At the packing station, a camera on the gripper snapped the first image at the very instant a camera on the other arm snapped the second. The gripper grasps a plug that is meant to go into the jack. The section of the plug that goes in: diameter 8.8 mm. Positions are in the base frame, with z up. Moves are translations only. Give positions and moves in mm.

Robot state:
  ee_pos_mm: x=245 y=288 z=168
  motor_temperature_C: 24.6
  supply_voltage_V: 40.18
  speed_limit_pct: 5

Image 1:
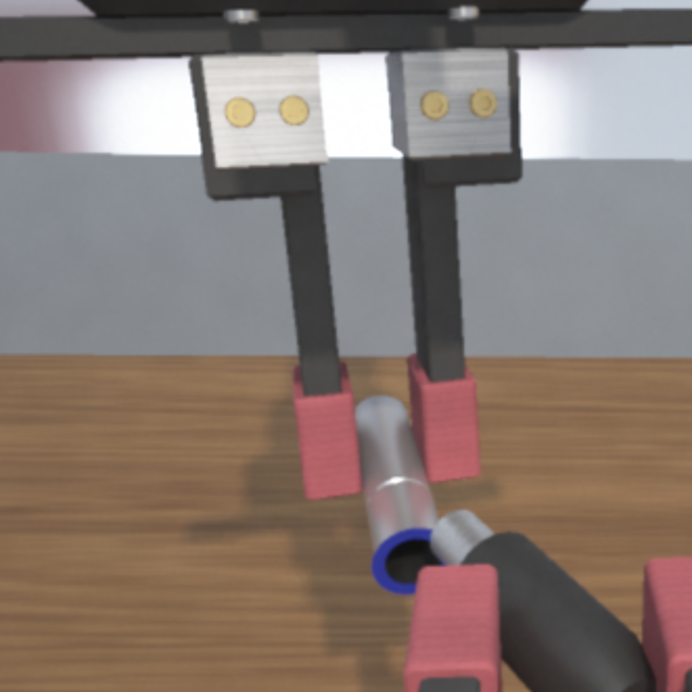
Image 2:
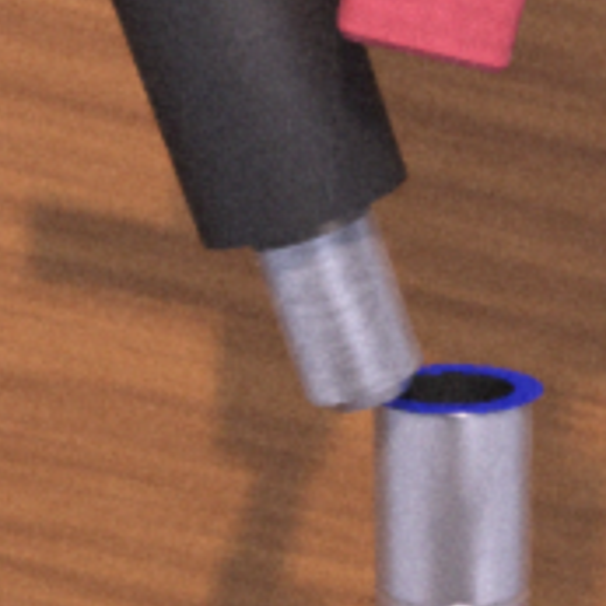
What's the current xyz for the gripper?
x=245 y=288 z=168
